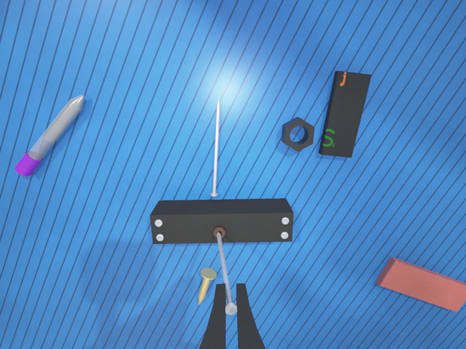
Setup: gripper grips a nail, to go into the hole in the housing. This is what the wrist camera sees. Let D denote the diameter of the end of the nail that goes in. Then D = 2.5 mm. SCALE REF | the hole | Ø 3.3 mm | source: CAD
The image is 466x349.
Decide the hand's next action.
Swing the nail's rear end 6° to the left, pivoting on its tip. Move the nail 0.8 mm to the right and 1.8 mm further from the camera. Then push it straight in.
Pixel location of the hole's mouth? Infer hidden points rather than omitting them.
(219, 233)
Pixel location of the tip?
(218, 232)
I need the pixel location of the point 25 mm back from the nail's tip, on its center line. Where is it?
(221, 253)
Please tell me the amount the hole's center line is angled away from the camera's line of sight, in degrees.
29
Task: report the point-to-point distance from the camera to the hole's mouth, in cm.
18.5 cm
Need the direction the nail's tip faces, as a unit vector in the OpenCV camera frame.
[-0.12, -0.28, 0.95]
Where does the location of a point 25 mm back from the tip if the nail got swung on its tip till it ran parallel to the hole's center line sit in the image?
(216, 253)
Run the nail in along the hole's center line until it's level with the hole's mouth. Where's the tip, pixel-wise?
(218, 230)
